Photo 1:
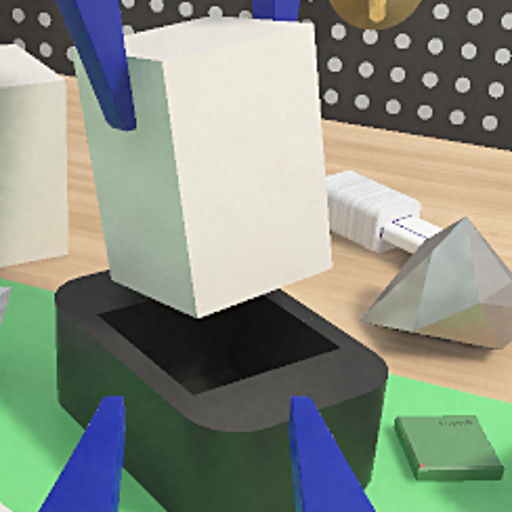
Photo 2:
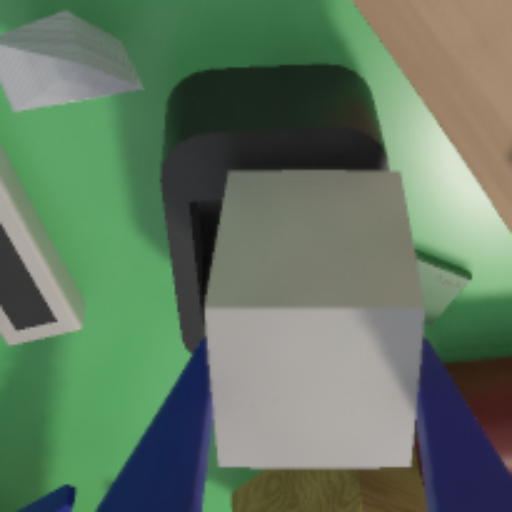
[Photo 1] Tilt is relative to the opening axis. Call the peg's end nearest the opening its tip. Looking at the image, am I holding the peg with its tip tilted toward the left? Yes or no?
No

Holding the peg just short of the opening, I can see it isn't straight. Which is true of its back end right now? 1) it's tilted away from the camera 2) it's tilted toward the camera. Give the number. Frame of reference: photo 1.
1

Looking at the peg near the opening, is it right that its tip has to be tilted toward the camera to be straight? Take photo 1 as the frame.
No

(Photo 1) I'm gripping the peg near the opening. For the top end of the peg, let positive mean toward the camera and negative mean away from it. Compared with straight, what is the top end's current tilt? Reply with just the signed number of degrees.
-6

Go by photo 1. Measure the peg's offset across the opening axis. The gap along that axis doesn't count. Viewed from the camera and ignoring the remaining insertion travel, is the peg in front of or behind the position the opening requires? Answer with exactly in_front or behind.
behind
